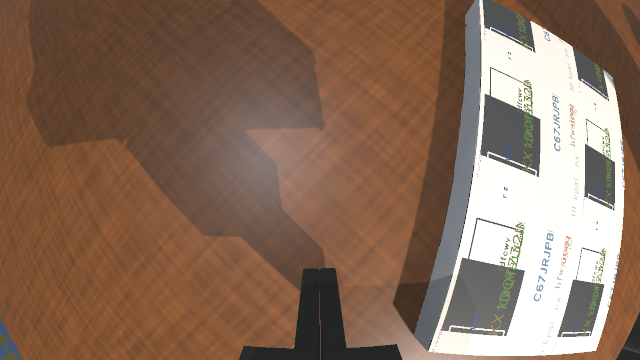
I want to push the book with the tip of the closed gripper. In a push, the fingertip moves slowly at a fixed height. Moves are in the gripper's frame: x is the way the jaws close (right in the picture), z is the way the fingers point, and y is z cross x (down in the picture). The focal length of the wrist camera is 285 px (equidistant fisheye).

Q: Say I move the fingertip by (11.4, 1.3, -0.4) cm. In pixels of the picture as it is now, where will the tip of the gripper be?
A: (539, 285)

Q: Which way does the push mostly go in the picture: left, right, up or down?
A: right

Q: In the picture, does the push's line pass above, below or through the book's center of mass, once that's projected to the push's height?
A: Below it

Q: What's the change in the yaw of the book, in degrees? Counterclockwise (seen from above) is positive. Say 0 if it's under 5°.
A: 30

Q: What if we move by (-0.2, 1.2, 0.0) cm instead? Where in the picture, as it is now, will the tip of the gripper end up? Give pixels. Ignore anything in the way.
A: (315, 309)
